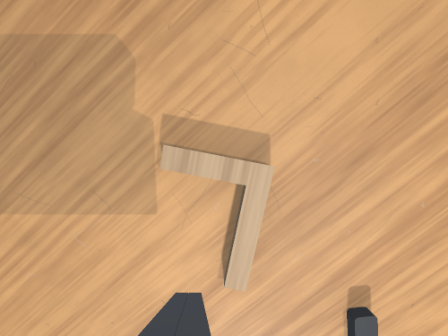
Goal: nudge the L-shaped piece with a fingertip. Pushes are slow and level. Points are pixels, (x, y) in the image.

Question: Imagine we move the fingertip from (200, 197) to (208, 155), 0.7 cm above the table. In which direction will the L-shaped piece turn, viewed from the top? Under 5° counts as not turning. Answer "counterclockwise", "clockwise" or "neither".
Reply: clockwise
